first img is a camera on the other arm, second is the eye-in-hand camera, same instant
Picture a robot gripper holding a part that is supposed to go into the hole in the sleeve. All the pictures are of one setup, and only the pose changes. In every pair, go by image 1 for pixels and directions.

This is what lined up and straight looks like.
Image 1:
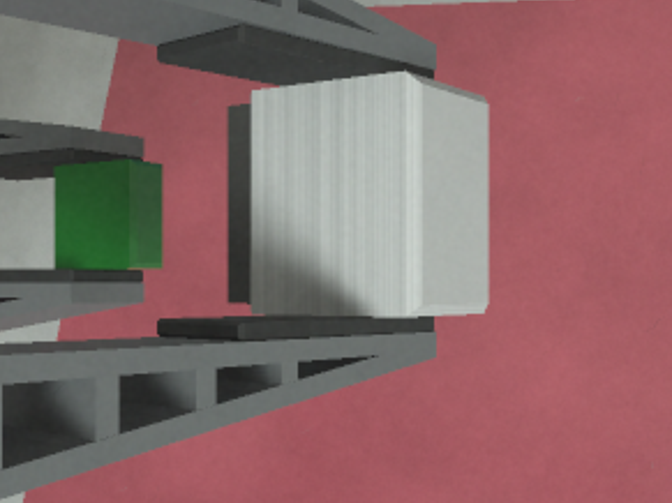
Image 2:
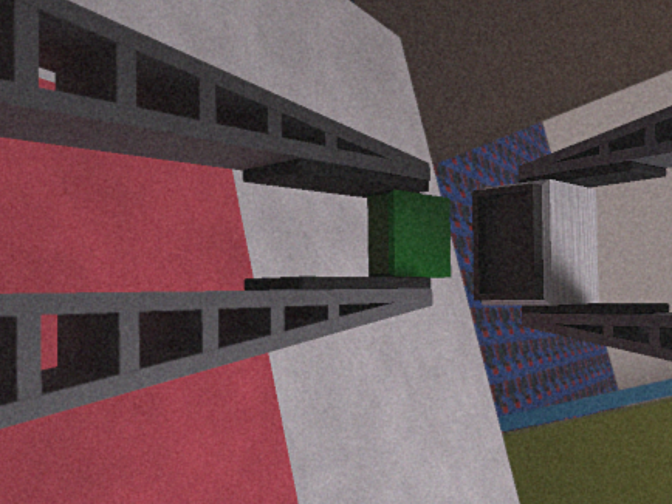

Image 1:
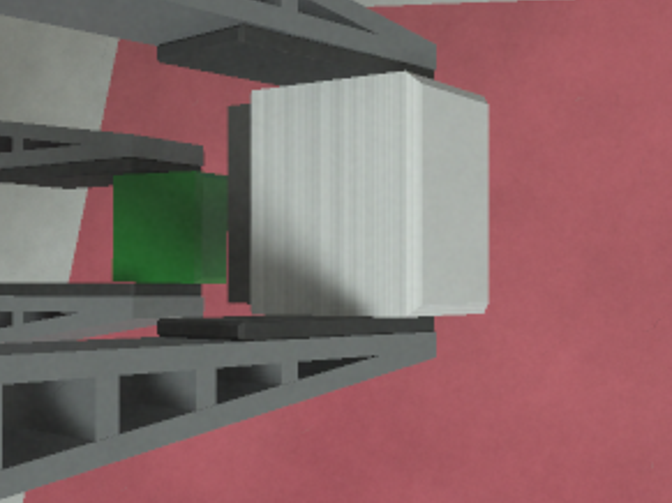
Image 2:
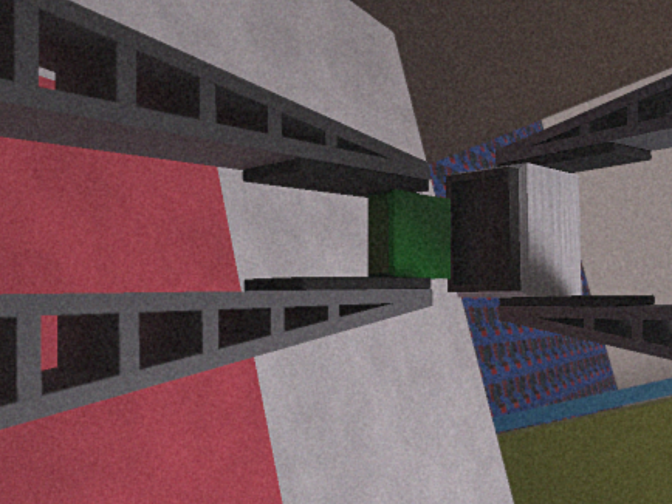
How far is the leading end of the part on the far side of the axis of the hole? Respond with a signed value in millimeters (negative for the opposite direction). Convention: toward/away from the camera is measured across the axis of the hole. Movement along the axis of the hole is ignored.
+1.3
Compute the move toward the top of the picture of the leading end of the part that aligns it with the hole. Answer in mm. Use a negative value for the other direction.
+2.8
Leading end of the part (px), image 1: (214, 228)
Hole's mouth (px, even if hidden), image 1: (268, 208)

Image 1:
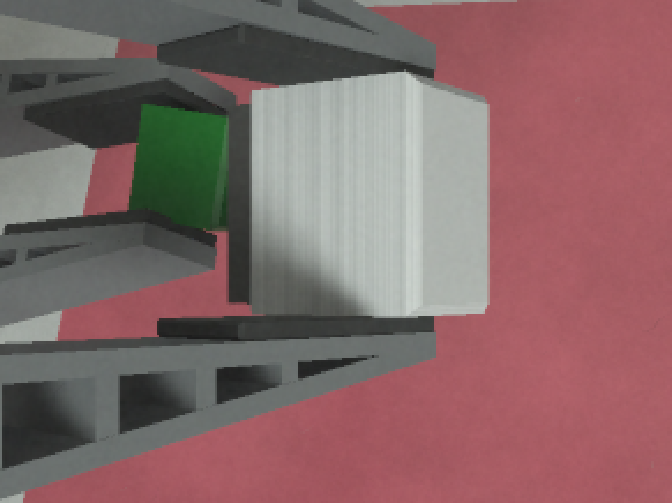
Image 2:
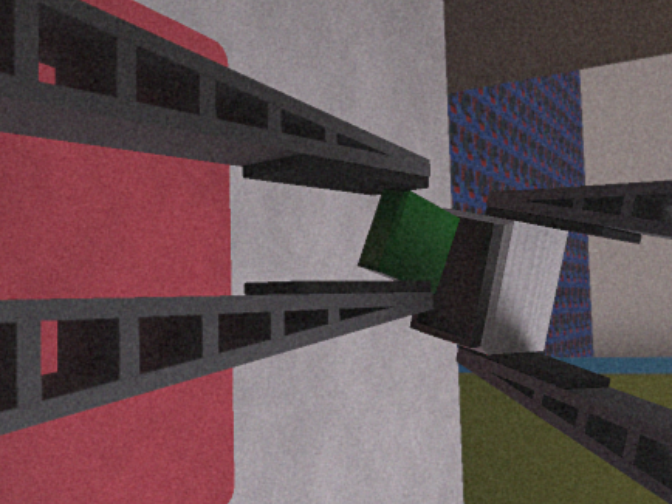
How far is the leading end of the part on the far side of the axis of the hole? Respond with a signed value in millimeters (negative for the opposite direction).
+0.8
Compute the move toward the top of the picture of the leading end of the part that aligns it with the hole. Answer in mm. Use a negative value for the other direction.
-5.3
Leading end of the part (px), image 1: (238, 177)
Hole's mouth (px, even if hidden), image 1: (268, 208)

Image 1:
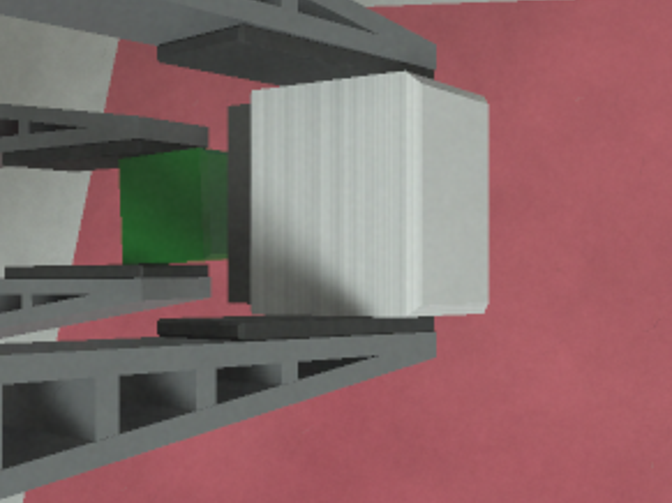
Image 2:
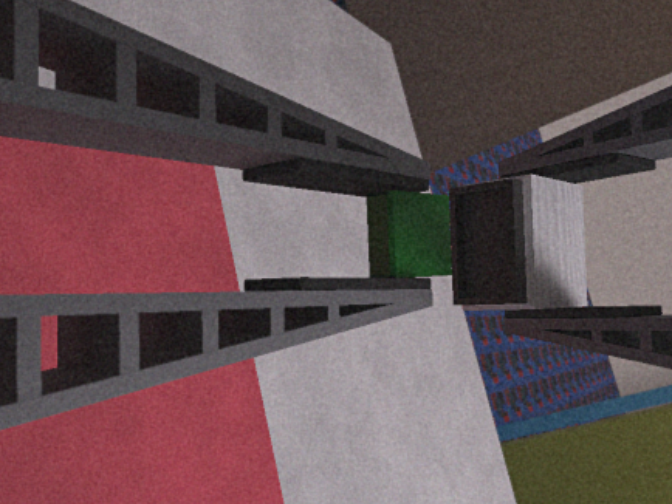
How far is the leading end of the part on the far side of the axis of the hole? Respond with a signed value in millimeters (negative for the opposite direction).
+3.2
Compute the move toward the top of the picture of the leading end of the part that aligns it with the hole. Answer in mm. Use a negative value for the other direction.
-1.2
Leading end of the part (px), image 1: (221, 204)
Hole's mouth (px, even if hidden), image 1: (268, 208)

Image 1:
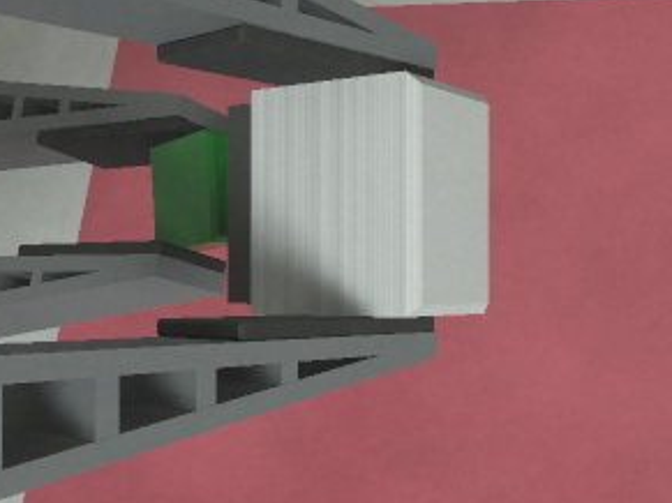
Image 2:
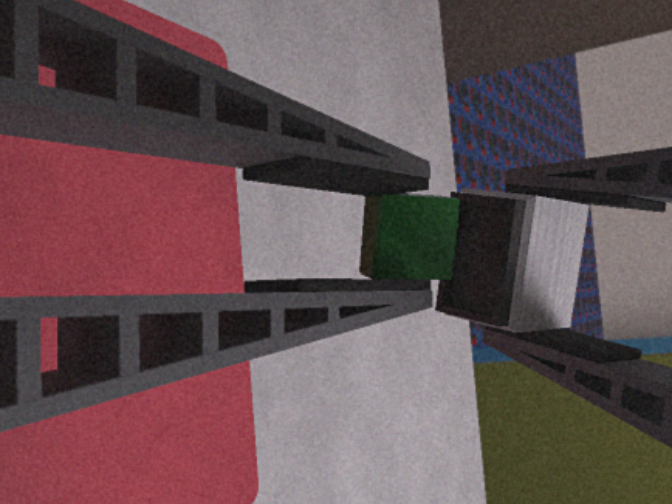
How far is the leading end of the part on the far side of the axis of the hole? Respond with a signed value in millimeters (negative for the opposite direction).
+1.8
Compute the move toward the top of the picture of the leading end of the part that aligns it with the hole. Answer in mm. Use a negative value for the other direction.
-4.1
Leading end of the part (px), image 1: (231, 185)
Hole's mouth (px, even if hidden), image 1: (268, 208)

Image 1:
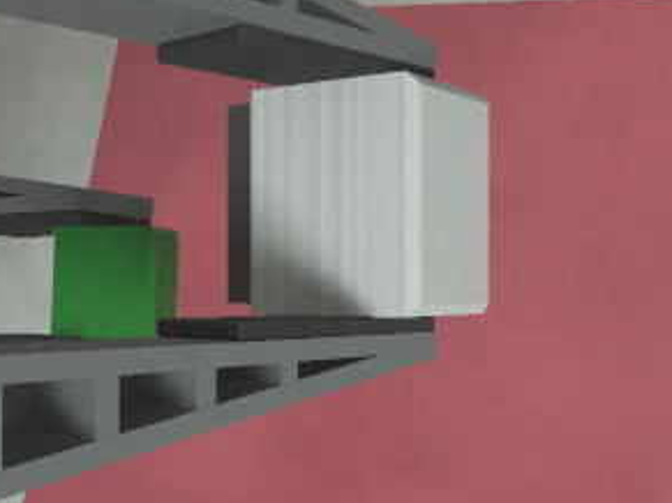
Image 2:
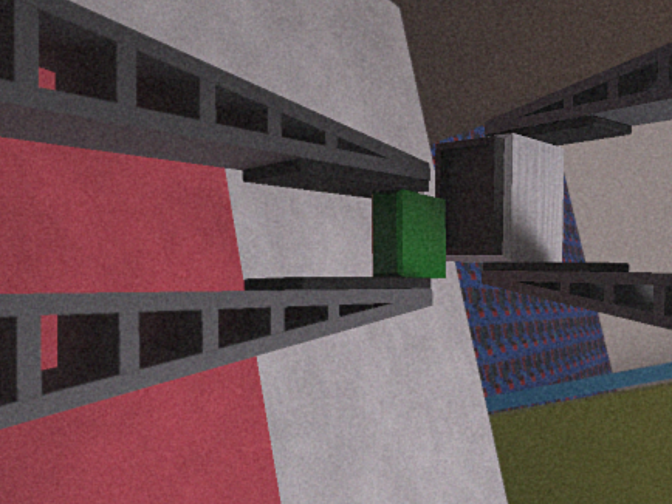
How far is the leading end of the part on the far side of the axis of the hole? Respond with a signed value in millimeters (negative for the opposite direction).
-5.2
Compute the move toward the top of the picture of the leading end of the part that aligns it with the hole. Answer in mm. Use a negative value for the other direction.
+11.8
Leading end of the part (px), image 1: (167, 284)
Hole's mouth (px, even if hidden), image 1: (268, 208)
